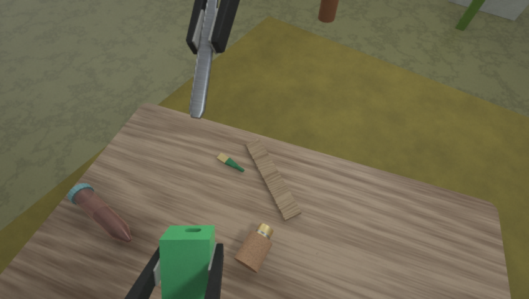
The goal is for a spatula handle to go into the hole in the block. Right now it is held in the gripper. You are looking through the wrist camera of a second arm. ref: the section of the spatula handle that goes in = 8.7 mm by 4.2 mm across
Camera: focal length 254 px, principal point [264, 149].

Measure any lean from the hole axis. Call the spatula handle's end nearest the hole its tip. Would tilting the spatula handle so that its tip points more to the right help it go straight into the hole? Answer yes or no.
yes

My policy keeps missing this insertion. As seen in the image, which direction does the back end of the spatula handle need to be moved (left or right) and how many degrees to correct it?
Left, 9 degrees

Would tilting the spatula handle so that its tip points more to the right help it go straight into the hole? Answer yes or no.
yes

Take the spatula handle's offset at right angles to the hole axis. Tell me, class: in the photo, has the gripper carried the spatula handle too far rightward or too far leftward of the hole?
It has carried it too far rightward.

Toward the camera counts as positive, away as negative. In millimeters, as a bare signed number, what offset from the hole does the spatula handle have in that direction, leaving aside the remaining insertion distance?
12.5

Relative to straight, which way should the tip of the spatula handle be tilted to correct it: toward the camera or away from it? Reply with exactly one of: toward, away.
away

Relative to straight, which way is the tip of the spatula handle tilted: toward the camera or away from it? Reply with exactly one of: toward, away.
toward

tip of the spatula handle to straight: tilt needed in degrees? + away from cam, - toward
+18°
